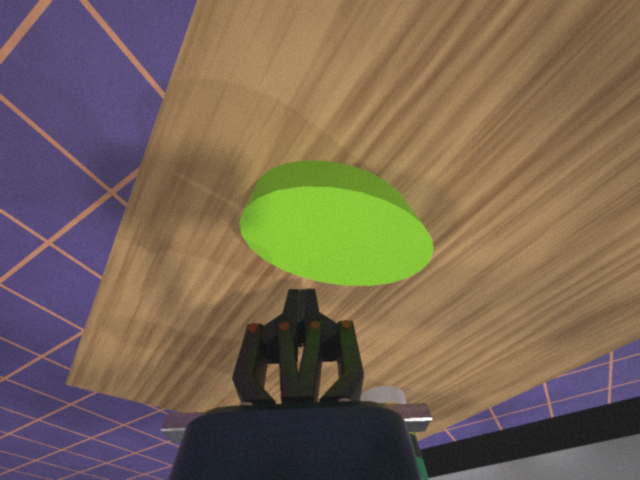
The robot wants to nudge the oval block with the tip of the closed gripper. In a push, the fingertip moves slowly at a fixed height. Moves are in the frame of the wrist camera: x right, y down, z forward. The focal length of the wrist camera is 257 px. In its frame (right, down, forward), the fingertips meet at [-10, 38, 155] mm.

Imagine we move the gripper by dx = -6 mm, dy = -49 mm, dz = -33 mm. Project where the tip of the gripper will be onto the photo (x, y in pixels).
[284, 216]

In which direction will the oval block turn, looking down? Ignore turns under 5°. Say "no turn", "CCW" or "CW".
CW
